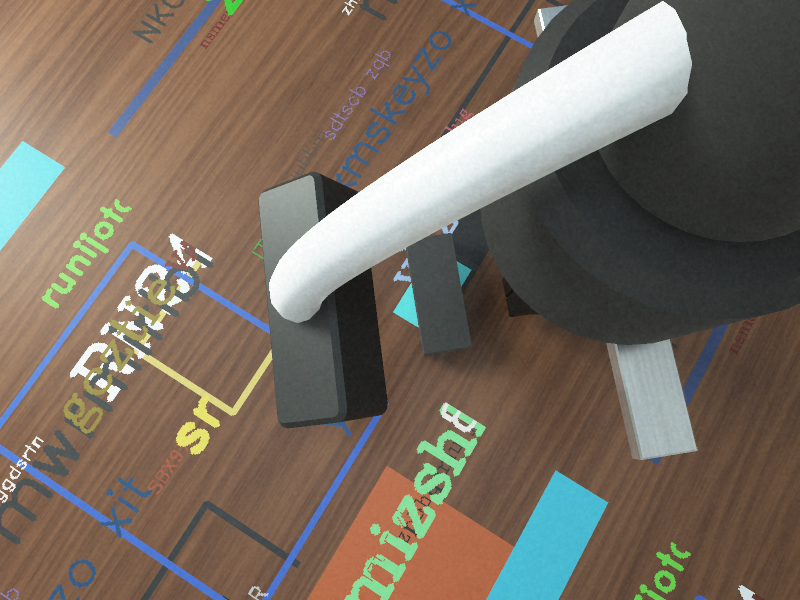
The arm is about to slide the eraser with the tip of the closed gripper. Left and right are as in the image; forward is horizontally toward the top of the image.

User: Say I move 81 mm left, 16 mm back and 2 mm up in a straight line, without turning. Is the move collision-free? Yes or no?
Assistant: No
